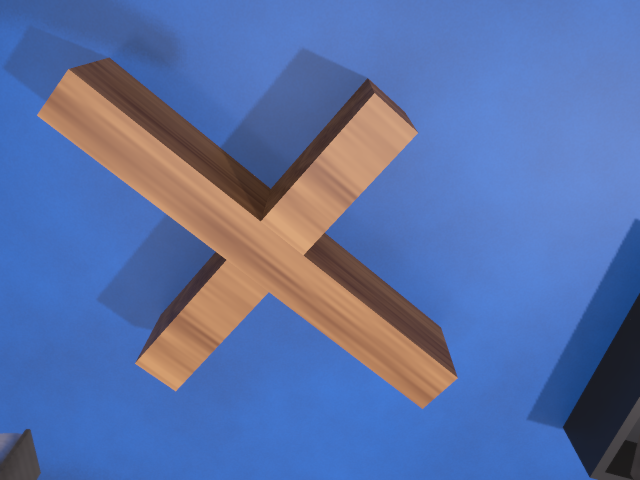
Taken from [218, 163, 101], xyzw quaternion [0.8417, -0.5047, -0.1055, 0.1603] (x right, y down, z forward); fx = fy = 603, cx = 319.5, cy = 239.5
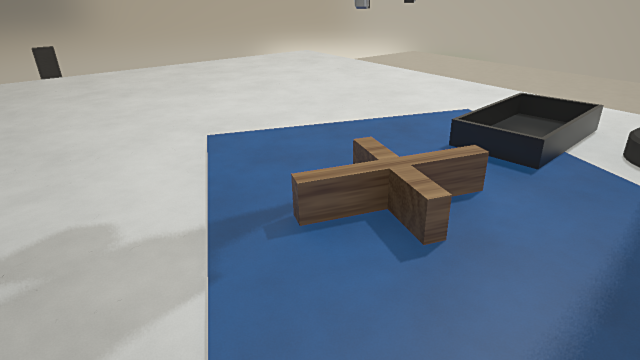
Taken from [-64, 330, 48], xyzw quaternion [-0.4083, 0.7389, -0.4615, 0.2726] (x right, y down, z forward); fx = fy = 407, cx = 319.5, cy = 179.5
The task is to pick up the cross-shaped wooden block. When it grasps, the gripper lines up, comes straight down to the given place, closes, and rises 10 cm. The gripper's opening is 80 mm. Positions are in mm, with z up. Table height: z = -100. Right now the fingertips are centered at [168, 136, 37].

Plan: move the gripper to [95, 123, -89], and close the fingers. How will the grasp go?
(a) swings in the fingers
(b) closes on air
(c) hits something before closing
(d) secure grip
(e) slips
c

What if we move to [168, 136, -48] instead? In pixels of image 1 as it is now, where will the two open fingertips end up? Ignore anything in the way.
[180, 227] and [484, 225]
